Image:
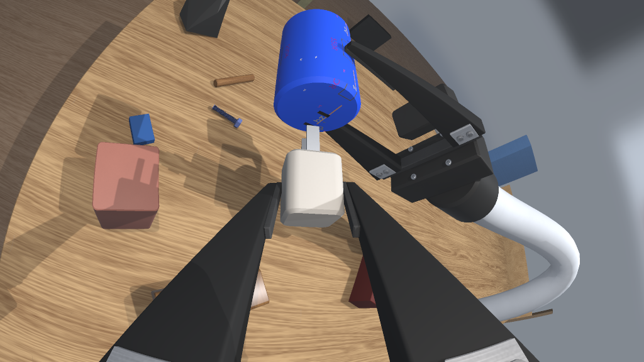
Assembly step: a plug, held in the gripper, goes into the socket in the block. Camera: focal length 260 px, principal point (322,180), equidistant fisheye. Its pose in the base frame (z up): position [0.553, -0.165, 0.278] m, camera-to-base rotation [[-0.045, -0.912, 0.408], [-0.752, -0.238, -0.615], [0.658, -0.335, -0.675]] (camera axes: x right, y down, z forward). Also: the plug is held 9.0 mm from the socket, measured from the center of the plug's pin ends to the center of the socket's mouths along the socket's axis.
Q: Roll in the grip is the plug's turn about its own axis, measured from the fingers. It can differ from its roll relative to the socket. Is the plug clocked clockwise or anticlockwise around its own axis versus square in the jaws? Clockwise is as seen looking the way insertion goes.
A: Clockwise
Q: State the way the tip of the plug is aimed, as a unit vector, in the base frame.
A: [1.00, 0.00, 0.03]
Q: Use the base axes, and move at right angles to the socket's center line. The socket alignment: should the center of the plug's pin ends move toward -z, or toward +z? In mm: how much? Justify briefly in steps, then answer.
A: Move to the right ≈ 3.5 mm, along [-0.02, -0.77, 0.64]
Move away from the viewer ≈ 0.8 mm, along [0.02, -0.64, -0.77]
z: 3.5 × 0.64 + 0.8 × -0.77 = 1.6 mm
So: +z, 1.6 mm
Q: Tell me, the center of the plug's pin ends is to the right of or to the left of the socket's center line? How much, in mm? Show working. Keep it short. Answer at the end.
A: Tip at (310,132), socket at (316,119)
Gap along the axis ≈ 9.0 mm
Pushed straight in, it lands at (309,119)
Its miss has a component of 6.4 px to the left
Scale that way ≈ 1.84 px/mm
Offset = 6.4 / 1.84 = 3.5 mm
So: Left, 3.5 mm
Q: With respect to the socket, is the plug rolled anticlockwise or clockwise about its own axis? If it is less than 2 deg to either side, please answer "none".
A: Anticlockwise
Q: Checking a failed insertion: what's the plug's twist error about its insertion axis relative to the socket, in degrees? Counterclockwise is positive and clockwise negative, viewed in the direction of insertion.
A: 24°
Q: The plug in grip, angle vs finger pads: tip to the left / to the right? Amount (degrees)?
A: 0 deg
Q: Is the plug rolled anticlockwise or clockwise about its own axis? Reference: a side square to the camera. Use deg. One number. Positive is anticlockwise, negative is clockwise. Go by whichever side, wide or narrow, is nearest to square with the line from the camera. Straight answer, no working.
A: -13
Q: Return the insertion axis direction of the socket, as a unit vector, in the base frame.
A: [1.00, 0.00, 0.03]
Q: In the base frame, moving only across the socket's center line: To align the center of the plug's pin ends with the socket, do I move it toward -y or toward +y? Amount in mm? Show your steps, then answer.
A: Move to the right ≈ 3.5 mm, along [-0.02, -0.77, 0.64]
Move away from the viewer ≈ 0.8 mm, along [0.02, -0.64, -0.77]
y: 3.5 × -0.77 + 0.8 × -0.64 = -3.2 mm
So: -y, 3.2 mm
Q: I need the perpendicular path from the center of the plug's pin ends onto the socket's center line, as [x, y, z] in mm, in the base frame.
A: [0.0, -3.2, 1.6]
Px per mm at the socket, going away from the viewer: 1.1
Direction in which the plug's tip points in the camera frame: [-0.03, -0.92, 0.39]
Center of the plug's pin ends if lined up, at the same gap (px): (316,133)
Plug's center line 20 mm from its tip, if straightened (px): (310,166)
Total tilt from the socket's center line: 0 deg
